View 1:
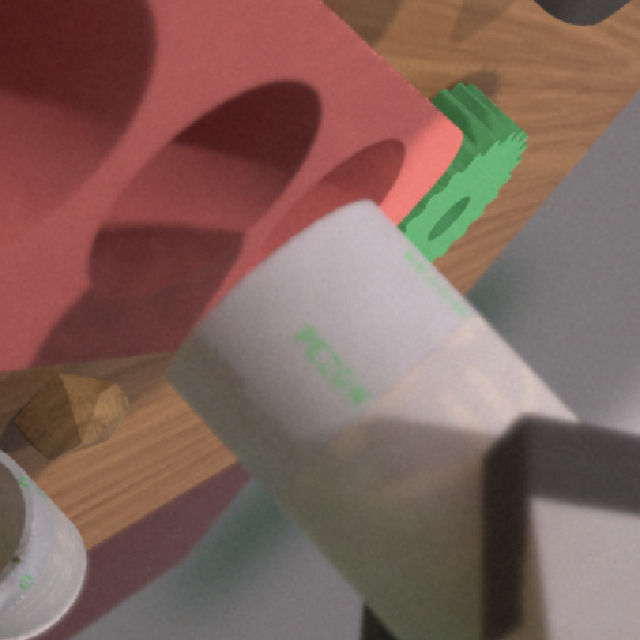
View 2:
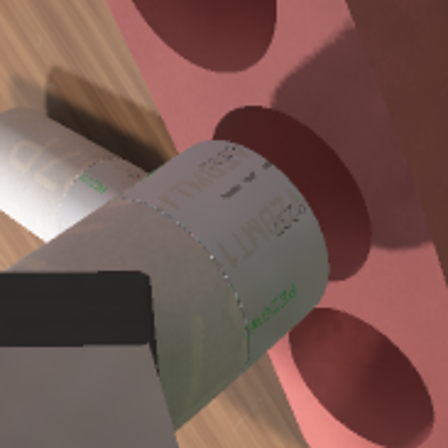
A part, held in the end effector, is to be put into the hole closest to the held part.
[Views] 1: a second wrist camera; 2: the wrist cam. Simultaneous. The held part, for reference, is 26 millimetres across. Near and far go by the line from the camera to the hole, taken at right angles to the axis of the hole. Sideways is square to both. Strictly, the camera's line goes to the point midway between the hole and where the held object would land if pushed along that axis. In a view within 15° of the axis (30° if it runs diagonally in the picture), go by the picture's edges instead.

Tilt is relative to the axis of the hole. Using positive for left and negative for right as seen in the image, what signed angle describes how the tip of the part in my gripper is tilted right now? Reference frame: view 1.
-2°

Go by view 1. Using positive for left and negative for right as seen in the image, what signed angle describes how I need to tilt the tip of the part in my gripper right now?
2°

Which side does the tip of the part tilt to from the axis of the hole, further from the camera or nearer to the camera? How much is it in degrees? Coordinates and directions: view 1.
nearer, 4°

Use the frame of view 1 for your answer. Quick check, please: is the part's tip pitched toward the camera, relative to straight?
Yes

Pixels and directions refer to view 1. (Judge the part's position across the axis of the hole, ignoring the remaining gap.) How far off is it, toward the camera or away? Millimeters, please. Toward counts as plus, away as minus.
-3 mm

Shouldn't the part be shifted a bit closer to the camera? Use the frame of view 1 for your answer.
Yes
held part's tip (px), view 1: (273, 290)
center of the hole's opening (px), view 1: (213, 193)
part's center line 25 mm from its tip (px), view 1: (447, 480)
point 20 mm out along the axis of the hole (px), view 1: (356, 336)
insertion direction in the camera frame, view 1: [-0.72, -0.68, 0.14]
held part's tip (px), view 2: (248, 230)
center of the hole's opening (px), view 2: (287, 197)
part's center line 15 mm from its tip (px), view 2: (167, 294)
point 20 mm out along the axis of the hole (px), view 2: (187, 282)
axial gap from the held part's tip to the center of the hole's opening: 10 mm
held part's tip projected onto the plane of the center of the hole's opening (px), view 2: (298, 186)
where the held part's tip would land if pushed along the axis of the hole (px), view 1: (201, 218)
